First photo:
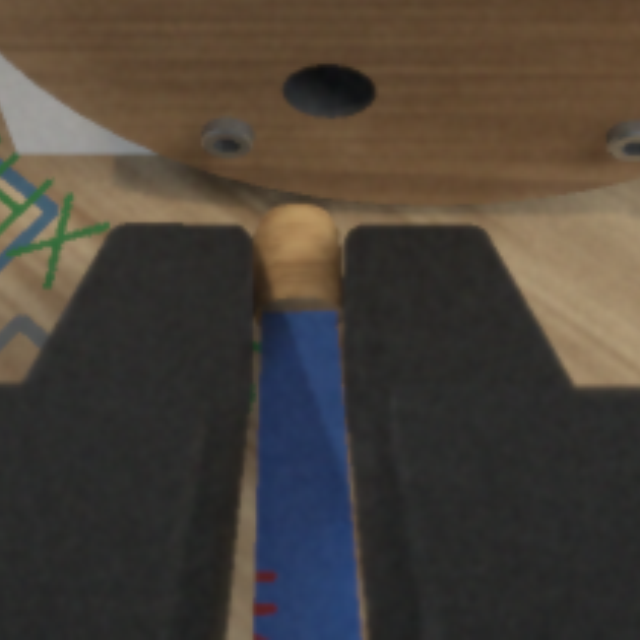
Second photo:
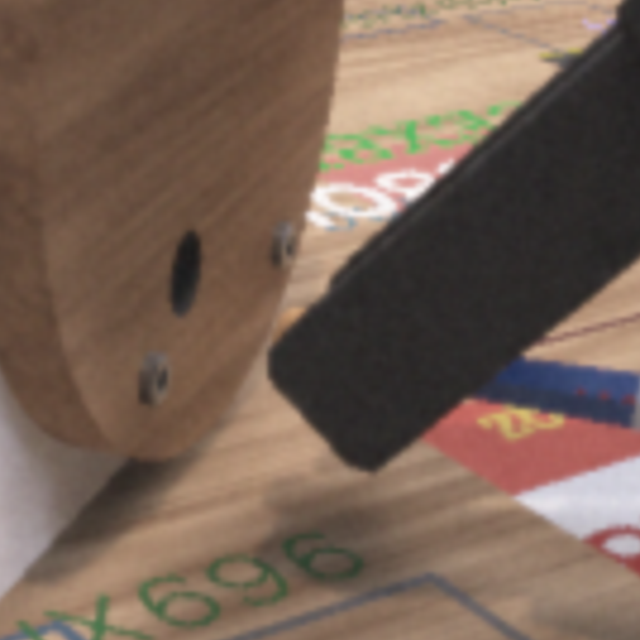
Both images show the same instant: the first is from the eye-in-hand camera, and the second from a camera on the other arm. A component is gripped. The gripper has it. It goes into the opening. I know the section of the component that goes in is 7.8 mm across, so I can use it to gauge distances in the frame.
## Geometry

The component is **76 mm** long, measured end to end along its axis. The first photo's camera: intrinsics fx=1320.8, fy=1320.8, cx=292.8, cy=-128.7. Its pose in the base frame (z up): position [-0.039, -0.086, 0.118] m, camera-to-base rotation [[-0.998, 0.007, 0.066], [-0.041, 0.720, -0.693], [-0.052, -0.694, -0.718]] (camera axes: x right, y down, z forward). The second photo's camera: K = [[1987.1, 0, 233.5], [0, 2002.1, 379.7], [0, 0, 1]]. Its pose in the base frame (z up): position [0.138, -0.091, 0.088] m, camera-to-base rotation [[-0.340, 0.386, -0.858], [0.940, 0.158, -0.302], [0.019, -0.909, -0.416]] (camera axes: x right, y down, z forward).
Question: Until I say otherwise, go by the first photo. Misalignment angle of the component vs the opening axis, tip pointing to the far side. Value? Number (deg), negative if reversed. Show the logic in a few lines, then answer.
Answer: If it were straight, the component would be seen about 61° from end-on
It's seen about 62° from end-on
Its rear end leans 62 - 61 = 1° to the far side, so its tip points to the near side
Final answer: -1
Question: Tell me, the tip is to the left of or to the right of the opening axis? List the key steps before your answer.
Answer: Tip at (296, 221), opening at (329, 91)
Gap along the axis ≈ 10.9 mm
Pushed straight in, it lands at (300, 119)
Its miss has a component of 27.5 px left
Scale that way ≈ 10.54 px/mm
Offset = 27.5 / 10.54 = 2.6 mm
Final answer: Left
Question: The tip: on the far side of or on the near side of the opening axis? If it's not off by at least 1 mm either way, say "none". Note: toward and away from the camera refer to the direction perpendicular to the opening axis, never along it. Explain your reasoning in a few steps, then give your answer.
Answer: The first photo: tip at (296, 221), opening at (329, 91)
The second photo: tip at (279, 344), opening at (186, 274)
Let g be the gap along the axis, d the offset away from the first photo's camera, and s the offset to the right in the first photo
s ≈ -2.6 mm
In the first photo it looks 11.6 mm out along the axis: 0.82 g + 0.57 d + 0.01 s = 11.6
In the second photo it looks 5.3 mm across the axis (down is positive): 0.94 d - 0.33 s = 5.3
Solving: g = 10.9 mm, d = 4.7 mm
Final answer: Far side
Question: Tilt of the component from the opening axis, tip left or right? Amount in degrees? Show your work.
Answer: Tip at (296, 221)
30 mm back along its center line: (305, 585)
If it were straight, that would be at (280, 583)
The difference has a component of 25.2 px right
At about 13.34 px/mm, that's 25.2 / 13.34 = 1.9 mm
Its rear end leans asin(1.9 / 30) = 4° that way, so its tip points left
Final answer: Left, 4°
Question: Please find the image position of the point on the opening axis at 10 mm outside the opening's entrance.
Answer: (326, 186)
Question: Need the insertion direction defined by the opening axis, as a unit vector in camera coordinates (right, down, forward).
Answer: [0.04, -0.72, 0.69]
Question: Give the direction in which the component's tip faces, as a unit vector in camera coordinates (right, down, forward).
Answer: [-0.02, -0.73, 0.68]
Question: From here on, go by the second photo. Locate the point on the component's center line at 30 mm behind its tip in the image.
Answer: (587, 392)
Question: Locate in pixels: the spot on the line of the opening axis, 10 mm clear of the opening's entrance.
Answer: (281, 288)
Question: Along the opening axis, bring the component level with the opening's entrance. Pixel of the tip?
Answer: (175, 327)
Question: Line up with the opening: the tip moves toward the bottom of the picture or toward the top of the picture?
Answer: Up
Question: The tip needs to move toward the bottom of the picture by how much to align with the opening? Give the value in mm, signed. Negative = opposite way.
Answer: -5.4
